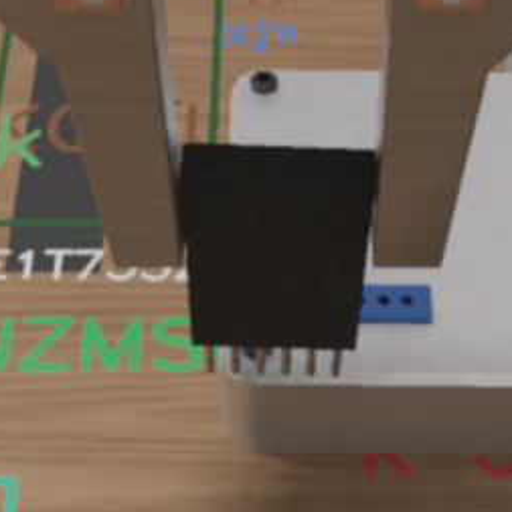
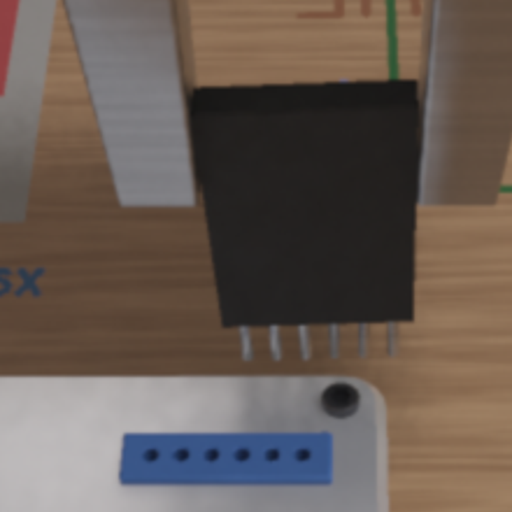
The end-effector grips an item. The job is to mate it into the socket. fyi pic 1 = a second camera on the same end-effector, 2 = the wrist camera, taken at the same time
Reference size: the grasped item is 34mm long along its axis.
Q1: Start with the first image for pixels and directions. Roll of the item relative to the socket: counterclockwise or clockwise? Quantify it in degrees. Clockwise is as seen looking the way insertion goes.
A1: 0°
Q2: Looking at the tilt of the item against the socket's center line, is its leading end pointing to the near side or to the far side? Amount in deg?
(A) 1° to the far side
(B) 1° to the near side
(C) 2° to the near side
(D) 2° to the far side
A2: D
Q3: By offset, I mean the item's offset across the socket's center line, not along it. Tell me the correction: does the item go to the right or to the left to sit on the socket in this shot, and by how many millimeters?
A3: To the right, 11 millimeters
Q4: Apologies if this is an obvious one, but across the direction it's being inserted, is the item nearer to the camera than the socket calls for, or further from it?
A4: nearer
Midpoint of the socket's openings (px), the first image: (348, 299)
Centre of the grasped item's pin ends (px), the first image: (273, 371)
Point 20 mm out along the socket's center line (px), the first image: (355, 176)
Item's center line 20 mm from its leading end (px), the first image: (276, 256)
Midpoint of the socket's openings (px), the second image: (226, 453)
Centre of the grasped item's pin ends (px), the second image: (320, 354)
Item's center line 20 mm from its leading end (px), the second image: (311, 214)
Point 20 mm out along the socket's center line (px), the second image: (210, 324)
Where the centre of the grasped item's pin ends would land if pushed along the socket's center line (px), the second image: (320, 357)
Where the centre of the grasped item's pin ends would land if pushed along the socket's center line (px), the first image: (273, 374)
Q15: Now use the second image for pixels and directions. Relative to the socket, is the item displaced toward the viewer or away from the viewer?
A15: Away from the viewer
